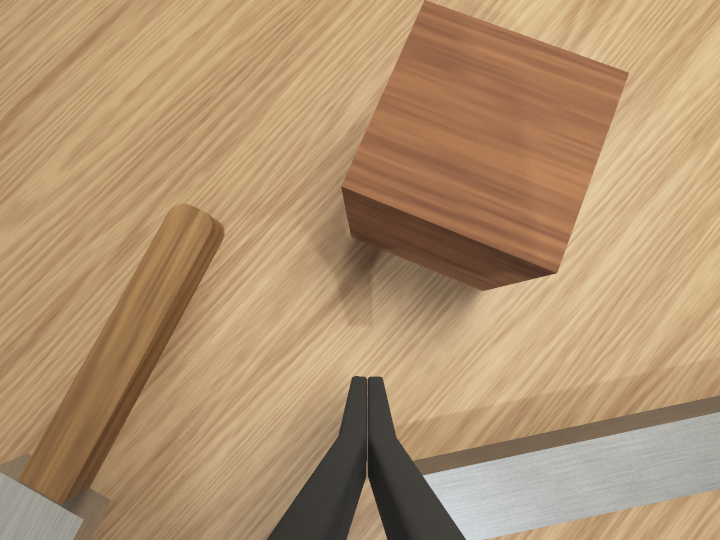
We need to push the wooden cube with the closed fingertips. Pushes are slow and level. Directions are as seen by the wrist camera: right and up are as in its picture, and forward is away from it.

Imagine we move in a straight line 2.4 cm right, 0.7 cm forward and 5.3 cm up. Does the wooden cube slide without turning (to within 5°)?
Yes.
